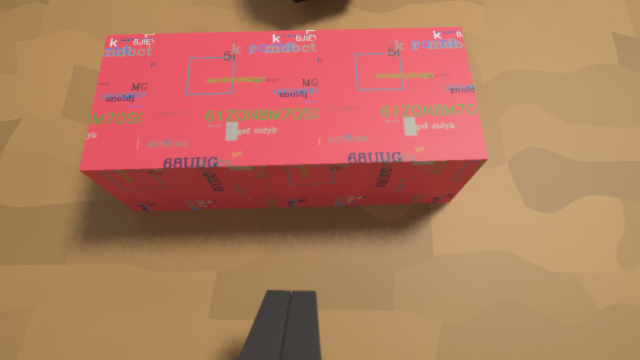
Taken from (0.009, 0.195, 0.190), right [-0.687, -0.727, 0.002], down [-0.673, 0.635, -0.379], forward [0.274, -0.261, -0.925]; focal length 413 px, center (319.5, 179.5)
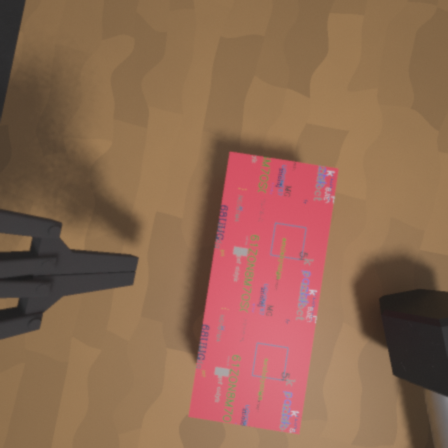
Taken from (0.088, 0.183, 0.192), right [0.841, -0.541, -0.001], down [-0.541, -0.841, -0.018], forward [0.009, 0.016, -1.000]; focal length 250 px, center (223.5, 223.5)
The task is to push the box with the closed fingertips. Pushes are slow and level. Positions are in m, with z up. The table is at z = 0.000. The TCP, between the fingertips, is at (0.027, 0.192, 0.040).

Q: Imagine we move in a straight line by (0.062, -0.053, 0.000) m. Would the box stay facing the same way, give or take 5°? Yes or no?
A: Yes
